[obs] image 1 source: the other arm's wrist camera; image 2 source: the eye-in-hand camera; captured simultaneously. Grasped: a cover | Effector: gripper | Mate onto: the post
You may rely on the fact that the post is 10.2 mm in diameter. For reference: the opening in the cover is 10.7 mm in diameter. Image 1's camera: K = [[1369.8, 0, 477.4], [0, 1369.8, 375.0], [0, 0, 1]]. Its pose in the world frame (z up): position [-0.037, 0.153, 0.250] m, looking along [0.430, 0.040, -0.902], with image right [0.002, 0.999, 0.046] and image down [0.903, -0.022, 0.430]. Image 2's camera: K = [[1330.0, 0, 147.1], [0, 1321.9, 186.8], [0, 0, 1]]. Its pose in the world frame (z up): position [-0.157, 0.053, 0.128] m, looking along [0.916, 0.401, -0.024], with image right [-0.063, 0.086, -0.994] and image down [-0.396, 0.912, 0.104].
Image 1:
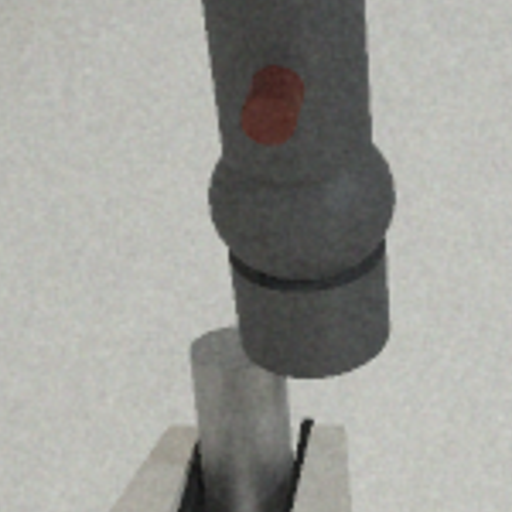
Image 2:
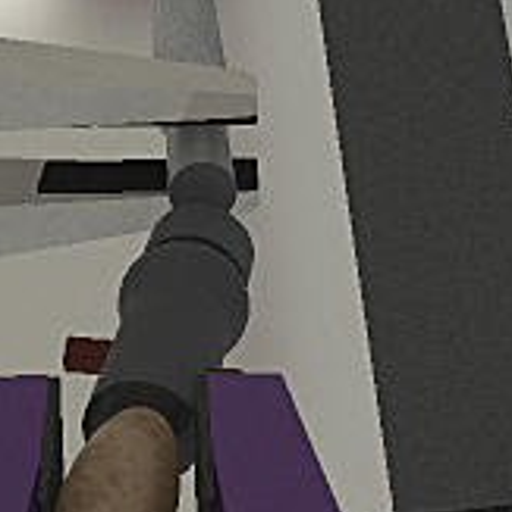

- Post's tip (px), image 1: (236, 347)
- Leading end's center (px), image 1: (315, 333)
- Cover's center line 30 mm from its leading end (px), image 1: (291, 77)
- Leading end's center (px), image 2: (201, 250)
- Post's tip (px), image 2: (202, 193)
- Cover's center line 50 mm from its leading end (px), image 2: (139, 441)
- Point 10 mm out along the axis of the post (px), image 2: (205, 221)
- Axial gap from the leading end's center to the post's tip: 1.9 mm
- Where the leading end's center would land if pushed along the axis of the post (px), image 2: (200, 245)
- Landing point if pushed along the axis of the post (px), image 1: (316, 349)
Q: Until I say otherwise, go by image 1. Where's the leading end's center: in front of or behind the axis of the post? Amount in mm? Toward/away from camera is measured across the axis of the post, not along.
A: In front, 1.9 mm
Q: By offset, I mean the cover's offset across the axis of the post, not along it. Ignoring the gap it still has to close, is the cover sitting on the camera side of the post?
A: Yes
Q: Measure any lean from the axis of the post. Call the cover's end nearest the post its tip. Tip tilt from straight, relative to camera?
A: 11° away from the camera.
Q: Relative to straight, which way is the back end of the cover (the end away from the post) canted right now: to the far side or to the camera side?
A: Camera side
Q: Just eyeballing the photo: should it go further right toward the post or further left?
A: It should go further left.
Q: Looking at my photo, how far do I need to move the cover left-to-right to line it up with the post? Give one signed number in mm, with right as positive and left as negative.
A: -8.4 mm
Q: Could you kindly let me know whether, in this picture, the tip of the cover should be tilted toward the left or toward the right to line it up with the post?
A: The tip should be tilted toward the left.
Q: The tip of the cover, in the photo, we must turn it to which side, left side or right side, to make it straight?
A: left
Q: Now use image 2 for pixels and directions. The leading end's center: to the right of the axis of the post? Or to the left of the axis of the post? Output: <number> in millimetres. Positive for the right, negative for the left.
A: -1.1
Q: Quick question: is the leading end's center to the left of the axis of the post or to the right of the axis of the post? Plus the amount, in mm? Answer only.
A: Left, 1.1 mm
